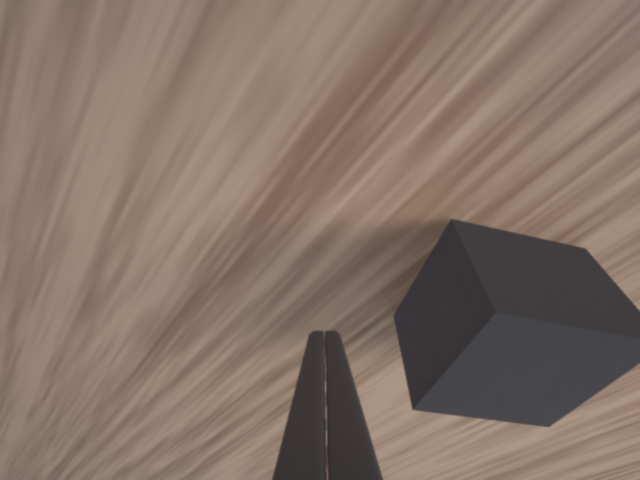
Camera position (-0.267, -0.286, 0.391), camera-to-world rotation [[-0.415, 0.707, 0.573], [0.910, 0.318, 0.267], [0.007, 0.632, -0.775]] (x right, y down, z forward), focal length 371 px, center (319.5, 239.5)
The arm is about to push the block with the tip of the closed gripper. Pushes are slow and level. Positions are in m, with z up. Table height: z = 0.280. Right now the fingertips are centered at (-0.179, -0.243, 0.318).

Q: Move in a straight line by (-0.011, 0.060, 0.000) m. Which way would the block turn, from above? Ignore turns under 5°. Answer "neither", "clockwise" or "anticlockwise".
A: neither

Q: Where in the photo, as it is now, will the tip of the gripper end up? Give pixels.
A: (495, 359)

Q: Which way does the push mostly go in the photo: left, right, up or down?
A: right

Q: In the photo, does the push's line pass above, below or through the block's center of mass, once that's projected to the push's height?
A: Through it

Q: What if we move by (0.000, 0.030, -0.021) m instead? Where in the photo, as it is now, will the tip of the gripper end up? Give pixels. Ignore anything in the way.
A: (395, 307)

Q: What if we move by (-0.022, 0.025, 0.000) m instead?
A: (430, 314)
